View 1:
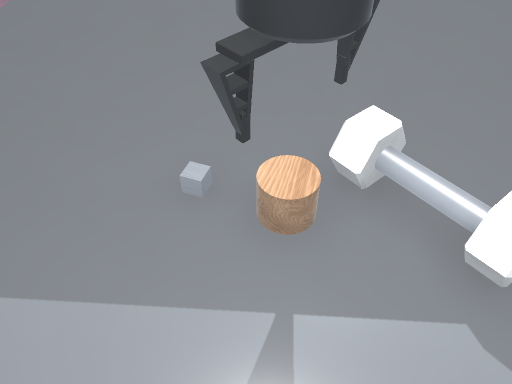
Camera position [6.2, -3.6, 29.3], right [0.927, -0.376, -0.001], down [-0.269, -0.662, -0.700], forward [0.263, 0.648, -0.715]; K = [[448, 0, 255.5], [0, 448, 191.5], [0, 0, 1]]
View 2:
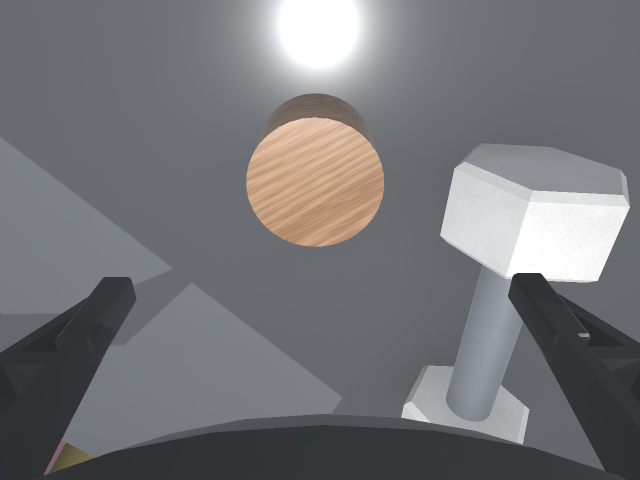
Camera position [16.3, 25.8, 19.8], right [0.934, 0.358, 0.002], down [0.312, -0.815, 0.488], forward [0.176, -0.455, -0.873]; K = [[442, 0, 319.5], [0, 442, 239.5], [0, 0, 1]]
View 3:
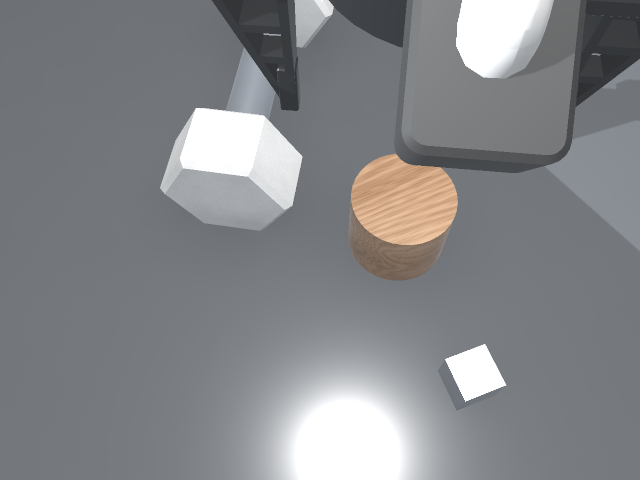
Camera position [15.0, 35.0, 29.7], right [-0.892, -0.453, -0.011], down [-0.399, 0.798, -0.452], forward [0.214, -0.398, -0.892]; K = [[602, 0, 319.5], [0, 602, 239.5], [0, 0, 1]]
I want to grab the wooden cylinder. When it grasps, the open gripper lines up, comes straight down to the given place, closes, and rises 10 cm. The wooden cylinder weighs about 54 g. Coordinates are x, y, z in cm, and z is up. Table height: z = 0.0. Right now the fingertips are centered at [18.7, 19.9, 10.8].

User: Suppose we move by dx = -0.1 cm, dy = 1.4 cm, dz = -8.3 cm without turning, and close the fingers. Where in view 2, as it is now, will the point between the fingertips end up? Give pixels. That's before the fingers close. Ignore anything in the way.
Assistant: [332, 138]

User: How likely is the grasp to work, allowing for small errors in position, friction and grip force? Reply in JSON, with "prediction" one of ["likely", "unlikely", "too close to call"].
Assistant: {"prediction": "too close to call"}
